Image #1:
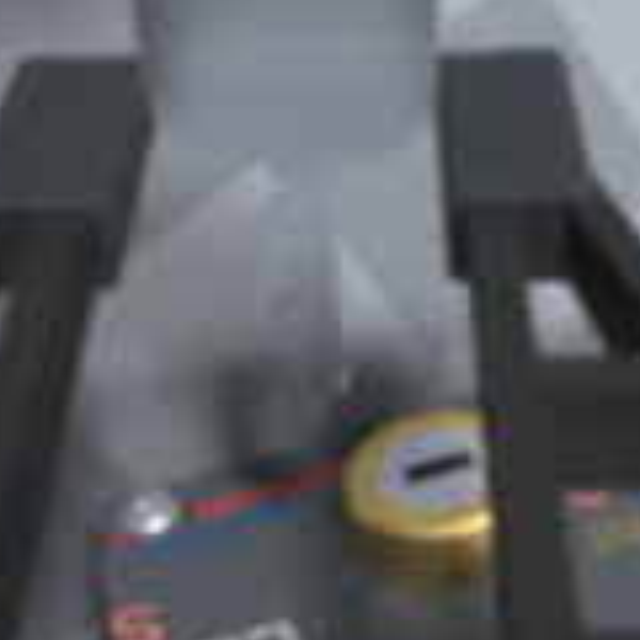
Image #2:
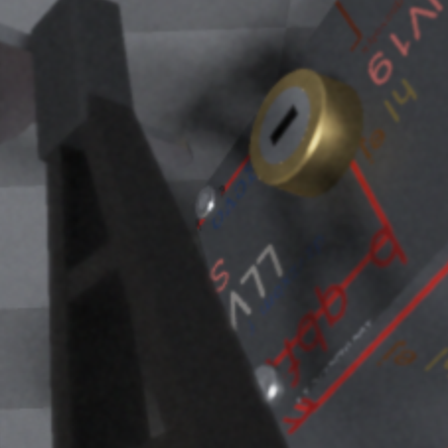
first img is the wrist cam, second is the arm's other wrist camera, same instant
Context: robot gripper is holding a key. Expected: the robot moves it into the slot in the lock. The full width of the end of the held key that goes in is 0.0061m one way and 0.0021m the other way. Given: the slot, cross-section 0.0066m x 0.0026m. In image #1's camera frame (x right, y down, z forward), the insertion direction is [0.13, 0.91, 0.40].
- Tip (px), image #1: (309, 412)
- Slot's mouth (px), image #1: (438, 467)
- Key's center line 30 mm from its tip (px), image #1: (293, 124)
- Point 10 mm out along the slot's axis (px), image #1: (425, 378)
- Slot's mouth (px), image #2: (284, 125)
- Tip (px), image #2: (189, 159)
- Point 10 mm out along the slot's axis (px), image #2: (226, 104)
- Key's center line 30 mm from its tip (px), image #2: (20, 102)
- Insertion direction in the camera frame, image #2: [0.91, 0.32, 0.25]
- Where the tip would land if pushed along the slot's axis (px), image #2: (245, 178)
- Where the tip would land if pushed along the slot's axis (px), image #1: (326, 502)
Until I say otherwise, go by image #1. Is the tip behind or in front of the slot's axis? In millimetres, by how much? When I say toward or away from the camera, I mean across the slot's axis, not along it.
In front, 2.0 mm
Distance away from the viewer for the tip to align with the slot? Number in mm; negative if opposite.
+2.0
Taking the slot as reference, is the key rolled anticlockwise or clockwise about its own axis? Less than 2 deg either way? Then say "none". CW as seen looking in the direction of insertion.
Clockwise
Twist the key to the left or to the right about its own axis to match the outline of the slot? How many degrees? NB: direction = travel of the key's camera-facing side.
Right, 16.3 deg
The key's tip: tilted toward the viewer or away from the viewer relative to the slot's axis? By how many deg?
Away, 7.9 deg
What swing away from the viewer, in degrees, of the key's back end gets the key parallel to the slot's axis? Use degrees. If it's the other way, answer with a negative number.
+7.9
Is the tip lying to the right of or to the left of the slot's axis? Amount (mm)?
Left, 10.7 mm
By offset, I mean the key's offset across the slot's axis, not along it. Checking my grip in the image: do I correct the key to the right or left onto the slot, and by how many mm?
Right, 10.7 mm
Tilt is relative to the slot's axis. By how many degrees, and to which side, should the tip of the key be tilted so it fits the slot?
6.2° to the right
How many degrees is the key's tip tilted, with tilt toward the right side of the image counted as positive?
-6.2°
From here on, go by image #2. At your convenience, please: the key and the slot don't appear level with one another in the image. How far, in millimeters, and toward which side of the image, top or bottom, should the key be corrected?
Toward the top, 9.6 mm
